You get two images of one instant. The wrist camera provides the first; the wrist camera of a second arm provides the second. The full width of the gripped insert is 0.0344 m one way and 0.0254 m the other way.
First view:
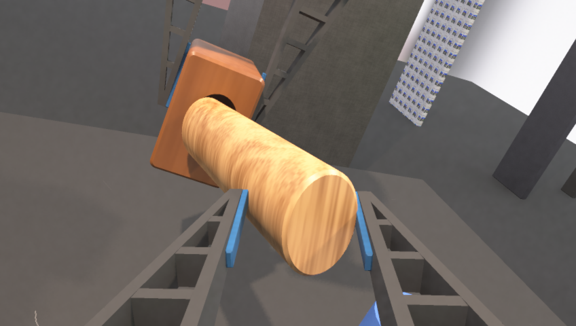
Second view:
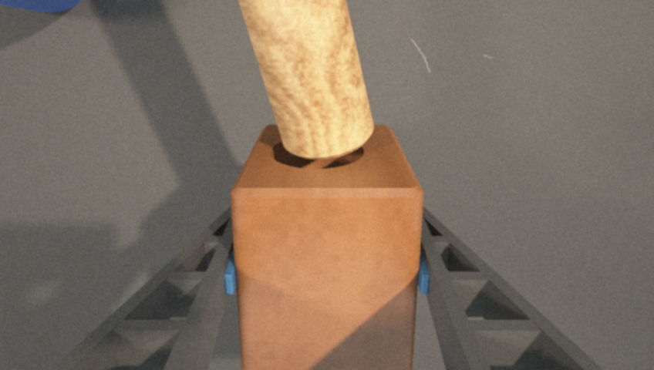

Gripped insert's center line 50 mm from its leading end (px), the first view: (234, 153)

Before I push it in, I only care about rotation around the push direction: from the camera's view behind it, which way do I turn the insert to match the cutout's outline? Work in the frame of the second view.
Clockwise

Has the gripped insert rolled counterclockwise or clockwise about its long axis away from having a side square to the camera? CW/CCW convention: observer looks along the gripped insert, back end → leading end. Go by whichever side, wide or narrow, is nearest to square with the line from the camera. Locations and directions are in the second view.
Counterclockwise
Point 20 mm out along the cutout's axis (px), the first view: (212, 135)

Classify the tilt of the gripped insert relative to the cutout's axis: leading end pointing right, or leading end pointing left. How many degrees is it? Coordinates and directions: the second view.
Right, 14 degrees

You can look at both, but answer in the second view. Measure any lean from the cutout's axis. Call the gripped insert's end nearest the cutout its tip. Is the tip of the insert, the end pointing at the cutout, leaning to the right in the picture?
Yes

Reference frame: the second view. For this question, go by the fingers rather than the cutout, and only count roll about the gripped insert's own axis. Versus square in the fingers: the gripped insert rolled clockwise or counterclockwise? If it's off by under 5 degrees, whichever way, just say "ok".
Clockwise

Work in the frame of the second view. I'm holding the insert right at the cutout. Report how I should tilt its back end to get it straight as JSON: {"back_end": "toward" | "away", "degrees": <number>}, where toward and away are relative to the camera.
{"back_end": "away", "degrees": 8}
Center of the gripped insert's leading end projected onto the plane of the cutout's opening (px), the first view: (205, 127)
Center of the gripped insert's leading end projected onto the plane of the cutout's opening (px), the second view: (328, 147)
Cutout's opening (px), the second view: (317, 150)
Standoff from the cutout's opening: 3.5 mm
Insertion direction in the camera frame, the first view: [-0.15, -0.34, 0.93]
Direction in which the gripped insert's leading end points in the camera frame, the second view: [0.24, 0.86, 0.45]
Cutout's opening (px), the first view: (212, 124)
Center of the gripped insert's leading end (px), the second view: (328, 135)

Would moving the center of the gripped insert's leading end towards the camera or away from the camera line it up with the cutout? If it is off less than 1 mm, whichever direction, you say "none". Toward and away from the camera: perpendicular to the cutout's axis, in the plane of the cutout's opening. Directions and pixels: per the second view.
Towards
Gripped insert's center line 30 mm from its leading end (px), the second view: (299, 29)
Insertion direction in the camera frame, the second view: [0.00, 0.95, 0.33]
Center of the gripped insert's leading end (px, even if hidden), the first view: (204, 128)
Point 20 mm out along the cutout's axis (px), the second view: (316, 77)

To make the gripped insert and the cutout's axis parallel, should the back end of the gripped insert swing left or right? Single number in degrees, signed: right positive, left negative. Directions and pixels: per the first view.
-16
